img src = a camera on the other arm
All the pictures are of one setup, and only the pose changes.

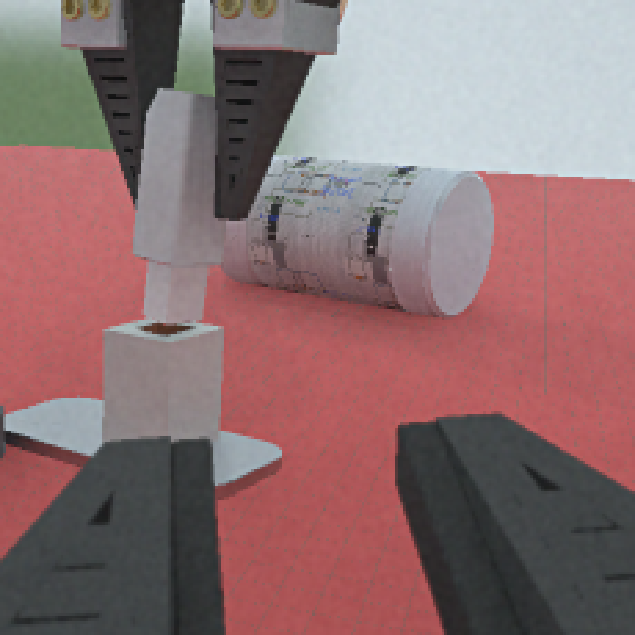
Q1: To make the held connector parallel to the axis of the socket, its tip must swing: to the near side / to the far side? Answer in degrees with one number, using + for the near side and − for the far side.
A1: 0

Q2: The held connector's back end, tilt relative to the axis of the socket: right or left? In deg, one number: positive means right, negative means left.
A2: 5

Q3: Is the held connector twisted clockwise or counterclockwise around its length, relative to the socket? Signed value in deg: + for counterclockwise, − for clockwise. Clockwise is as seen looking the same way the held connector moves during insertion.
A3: -10

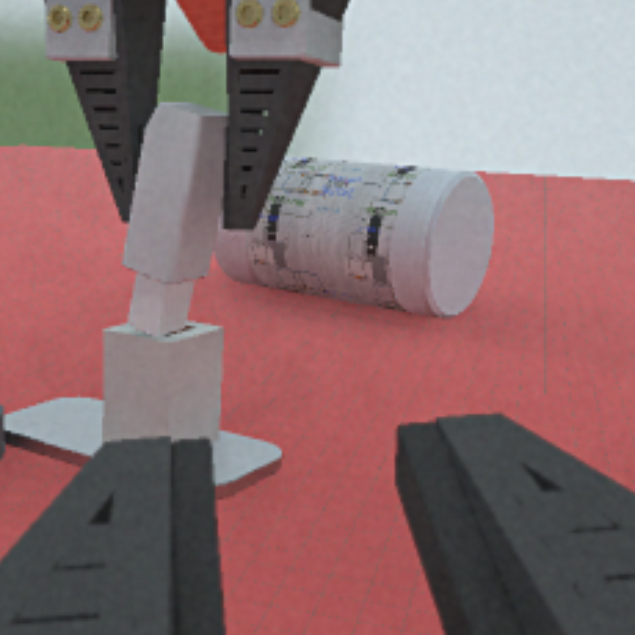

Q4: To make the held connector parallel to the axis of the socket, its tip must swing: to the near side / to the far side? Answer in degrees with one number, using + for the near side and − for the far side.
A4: 7

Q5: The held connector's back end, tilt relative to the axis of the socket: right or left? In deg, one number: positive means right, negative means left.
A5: 9

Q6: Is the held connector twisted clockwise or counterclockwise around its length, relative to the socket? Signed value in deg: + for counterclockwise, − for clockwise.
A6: 2

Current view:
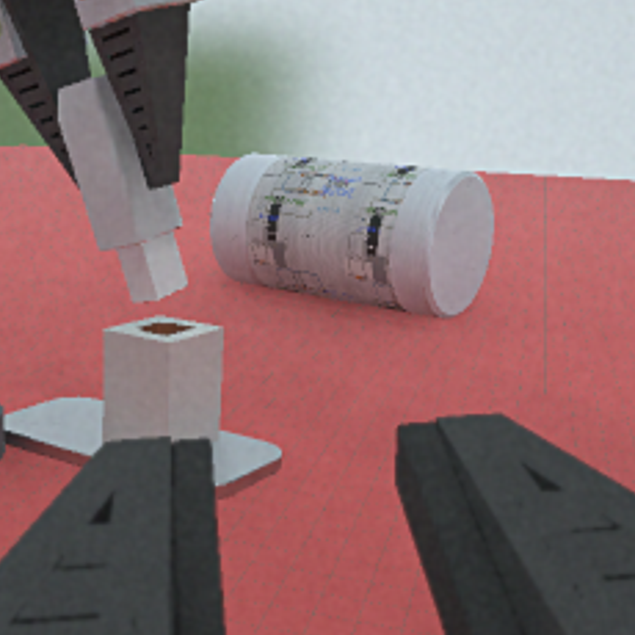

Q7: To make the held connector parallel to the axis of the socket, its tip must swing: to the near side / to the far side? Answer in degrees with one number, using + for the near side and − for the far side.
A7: -1

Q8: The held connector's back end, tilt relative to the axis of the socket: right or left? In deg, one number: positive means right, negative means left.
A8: -18

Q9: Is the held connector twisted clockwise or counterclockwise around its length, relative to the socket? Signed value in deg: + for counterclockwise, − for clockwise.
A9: -2

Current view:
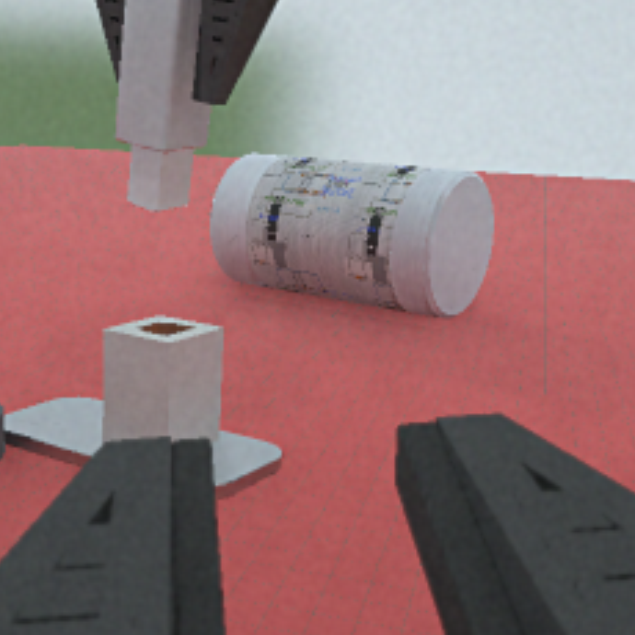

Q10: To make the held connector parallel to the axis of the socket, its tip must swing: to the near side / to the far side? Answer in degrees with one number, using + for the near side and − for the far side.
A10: 9

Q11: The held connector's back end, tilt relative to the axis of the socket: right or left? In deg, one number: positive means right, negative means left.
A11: 4

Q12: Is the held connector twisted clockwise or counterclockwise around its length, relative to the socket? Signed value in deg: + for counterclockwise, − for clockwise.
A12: 0

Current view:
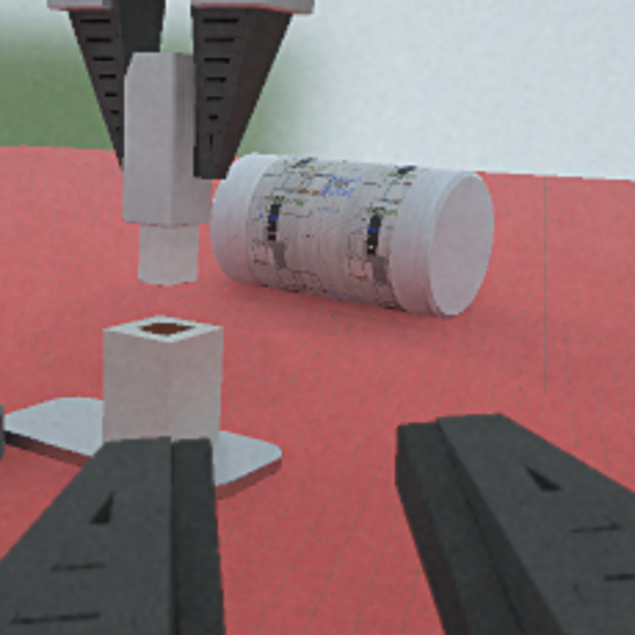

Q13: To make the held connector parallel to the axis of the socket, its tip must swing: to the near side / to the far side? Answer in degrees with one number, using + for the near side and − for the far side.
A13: 0

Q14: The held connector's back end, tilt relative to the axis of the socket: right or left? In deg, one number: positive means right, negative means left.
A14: 0

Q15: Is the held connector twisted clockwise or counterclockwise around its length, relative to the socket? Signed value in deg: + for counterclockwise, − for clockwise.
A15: 0
